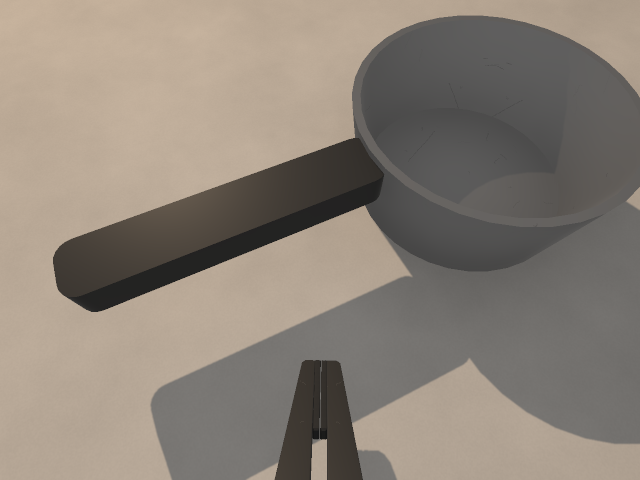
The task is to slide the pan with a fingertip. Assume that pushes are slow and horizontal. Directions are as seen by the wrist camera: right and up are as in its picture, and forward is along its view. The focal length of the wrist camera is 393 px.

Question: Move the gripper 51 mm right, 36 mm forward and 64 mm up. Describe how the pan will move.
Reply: It slides along with almost no turn.
